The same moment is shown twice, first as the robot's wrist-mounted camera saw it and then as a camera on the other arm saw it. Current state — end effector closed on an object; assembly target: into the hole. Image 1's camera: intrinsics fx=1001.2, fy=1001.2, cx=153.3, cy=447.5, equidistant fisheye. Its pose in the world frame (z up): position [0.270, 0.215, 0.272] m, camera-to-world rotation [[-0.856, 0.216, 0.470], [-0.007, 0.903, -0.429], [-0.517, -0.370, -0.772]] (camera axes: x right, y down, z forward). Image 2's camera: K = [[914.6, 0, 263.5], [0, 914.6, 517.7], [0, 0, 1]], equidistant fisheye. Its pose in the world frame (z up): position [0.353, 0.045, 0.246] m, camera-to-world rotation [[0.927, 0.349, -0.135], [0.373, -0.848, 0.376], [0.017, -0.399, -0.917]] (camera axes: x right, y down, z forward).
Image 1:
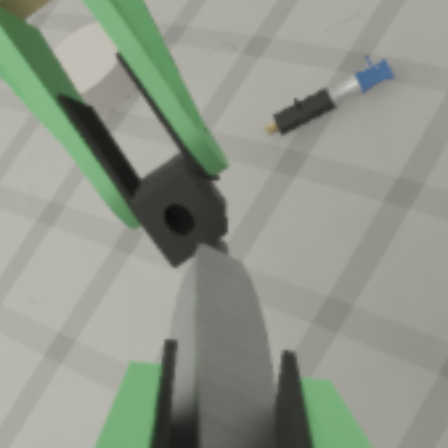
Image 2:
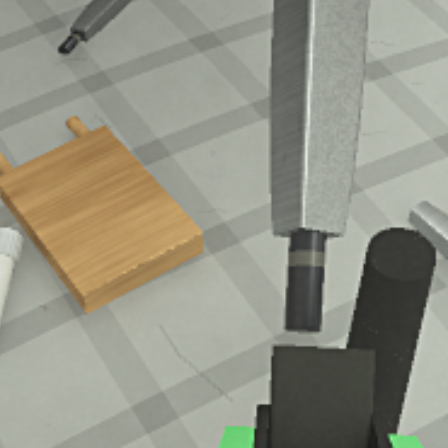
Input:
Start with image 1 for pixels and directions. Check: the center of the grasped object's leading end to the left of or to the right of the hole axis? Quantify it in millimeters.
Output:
5.8 mm right
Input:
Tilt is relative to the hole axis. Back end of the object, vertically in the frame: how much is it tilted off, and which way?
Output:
2°, down
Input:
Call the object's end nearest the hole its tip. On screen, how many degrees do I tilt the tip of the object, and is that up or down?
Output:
2°, down
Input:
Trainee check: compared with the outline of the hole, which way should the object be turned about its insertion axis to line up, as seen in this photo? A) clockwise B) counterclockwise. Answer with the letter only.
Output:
A
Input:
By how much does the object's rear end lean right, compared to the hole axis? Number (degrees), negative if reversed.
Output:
1
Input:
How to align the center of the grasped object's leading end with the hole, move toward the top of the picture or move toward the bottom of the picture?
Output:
Up
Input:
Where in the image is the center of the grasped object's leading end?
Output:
(212, 247)
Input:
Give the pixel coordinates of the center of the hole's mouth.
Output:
(179, 220)
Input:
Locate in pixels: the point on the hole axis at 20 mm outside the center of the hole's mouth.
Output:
(175, 250)
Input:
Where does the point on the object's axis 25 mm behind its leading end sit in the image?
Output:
(214, 297)
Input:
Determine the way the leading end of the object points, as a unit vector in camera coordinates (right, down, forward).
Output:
[0.04, -0.48, 0.88]
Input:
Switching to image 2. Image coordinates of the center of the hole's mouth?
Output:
(321, 348)
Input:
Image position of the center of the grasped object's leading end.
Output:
(302, 331)
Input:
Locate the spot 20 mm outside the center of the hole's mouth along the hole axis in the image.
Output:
(329, 187)
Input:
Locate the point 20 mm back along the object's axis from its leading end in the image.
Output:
(310, 180)
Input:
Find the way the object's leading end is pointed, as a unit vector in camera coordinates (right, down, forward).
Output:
[-0.06, 0.99, 0.13]
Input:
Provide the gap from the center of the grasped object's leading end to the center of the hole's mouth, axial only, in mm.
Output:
2.2
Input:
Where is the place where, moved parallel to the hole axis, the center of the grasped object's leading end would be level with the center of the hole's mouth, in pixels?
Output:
(301, 348)
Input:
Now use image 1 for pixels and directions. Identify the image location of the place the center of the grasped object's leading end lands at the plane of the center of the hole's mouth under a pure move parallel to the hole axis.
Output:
(212, 244)
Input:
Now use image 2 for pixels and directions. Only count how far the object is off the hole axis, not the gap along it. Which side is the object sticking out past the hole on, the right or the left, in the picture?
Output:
left
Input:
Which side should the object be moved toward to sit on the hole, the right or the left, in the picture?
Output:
right
